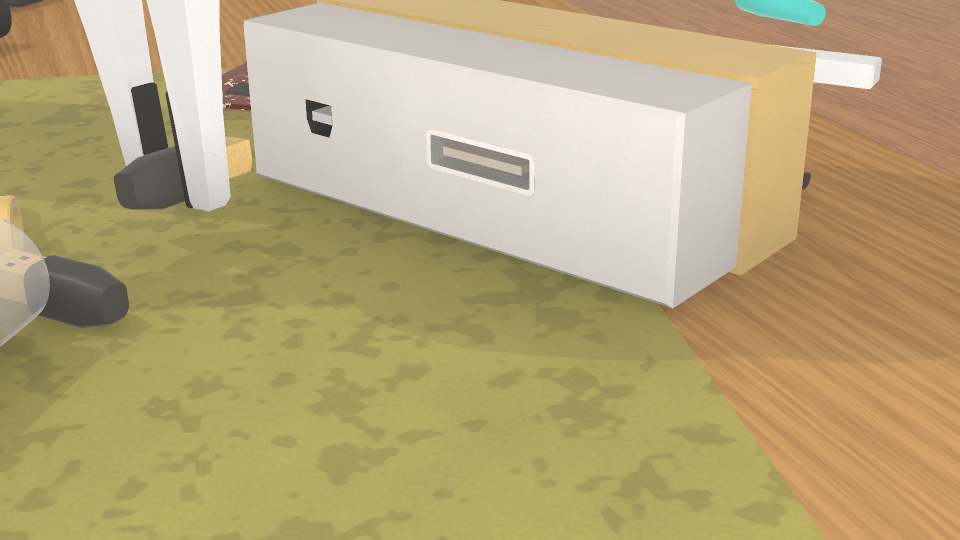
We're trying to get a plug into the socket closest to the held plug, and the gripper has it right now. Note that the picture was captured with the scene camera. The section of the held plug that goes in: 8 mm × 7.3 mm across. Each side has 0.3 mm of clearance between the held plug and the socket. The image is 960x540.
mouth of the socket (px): [319, 118]
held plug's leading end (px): [240, 153]
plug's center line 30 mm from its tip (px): [126, 191]
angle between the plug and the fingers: 90 deg
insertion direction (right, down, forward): [0.64, -0.32, 0.70]
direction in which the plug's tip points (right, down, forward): [0.64, -0.32, 0.70]
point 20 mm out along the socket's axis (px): [252, 140]
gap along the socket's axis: 20.9 mm
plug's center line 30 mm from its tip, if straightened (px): [126, 191]
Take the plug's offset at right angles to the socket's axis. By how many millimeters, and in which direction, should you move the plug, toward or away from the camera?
4.4 mm toward the camera
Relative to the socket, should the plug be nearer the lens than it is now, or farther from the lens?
Nearer
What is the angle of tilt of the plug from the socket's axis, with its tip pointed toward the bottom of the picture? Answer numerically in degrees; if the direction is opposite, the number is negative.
0
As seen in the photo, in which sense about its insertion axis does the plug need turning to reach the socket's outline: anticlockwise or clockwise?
clockwise
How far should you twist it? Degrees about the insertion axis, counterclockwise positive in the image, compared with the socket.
-6
